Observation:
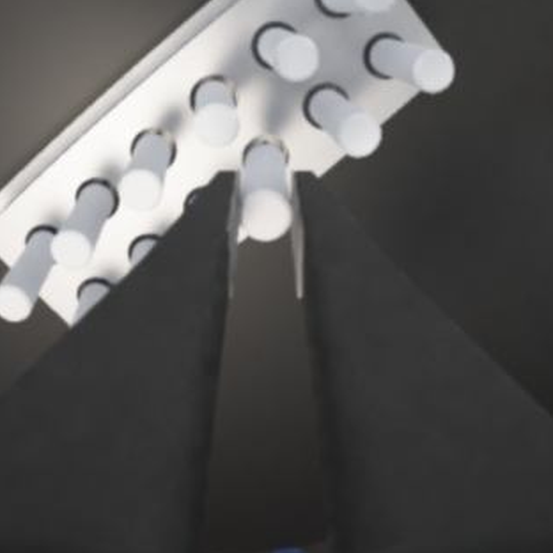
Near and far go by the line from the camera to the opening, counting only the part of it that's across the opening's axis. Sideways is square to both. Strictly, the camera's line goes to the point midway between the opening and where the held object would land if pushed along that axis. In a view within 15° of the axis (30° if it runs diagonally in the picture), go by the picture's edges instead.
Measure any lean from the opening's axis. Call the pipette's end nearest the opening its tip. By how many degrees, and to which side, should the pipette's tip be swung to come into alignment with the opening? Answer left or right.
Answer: 6 degrees, left
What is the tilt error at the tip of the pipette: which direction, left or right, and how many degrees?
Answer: Right, 6°
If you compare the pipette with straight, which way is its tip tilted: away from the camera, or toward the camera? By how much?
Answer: Away from the camera, 2 degrees
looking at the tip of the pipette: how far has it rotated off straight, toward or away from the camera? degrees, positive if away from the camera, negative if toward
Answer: +2°
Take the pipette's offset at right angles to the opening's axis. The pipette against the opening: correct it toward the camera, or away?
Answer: away
